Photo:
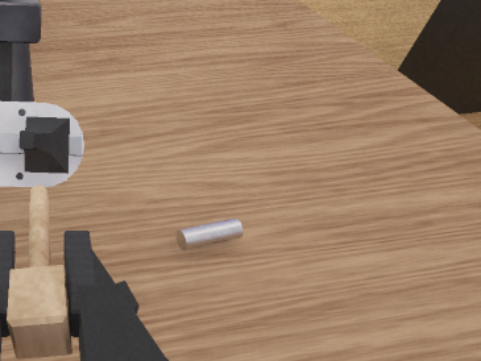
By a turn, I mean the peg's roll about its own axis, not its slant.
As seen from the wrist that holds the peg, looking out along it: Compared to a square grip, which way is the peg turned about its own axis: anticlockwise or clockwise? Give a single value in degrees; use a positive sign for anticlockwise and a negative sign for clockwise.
+7
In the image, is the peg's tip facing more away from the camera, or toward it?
Away
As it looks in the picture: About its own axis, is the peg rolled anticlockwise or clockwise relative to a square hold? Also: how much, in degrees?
7 degrees anticlockwise
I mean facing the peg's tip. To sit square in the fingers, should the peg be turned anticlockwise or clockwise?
Anticlockwise
